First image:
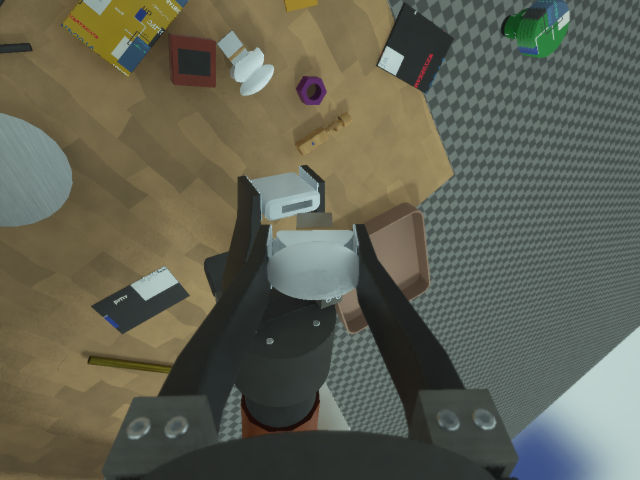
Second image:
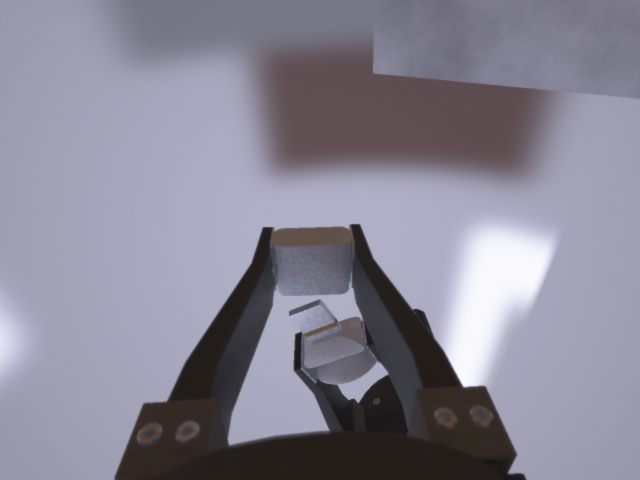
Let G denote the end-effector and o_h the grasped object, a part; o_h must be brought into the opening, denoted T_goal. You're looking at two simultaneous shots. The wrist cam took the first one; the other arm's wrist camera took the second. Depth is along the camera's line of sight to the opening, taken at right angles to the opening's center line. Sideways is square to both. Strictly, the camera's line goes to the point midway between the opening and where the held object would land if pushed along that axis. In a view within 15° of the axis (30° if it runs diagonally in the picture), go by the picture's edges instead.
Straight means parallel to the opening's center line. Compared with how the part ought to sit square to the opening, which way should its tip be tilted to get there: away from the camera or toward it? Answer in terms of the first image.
Toward it

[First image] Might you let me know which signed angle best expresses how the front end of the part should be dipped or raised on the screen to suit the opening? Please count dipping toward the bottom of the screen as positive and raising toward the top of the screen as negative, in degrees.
+21.4°

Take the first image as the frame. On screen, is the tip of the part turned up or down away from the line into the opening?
up

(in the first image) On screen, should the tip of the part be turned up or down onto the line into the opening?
down

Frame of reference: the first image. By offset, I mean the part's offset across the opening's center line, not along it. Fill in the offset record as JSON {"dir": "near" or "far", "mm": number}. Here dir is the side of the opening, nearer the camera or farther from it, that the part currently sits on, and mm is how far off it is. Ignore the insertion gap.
{"dir": "far", "mm": 2.2}

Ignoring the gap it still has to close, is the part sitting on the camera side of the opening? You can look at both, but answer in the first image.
No

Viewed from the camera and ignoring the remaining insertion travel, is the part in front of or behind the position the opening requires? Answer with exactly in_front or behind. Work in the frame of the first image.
behind

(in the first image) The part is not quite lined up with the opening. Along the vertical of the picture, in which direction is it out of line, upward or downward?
Upward

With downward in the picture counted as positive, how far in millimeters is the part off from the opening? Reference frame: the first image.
-2.5 mm
